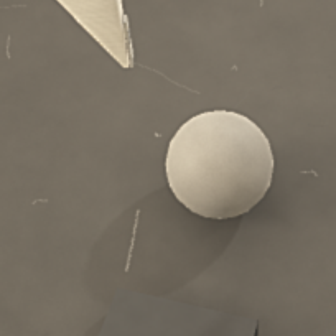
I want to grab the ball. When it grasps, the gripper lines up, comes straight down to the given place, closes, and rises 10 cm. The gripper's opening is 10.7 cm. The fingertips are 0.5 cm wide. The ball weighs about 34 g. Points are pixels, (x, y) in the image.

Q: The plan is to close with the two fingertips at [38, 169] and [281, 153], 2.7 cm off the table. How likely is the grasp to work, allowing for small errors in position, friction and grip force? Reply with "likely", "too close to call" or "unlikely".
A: likely
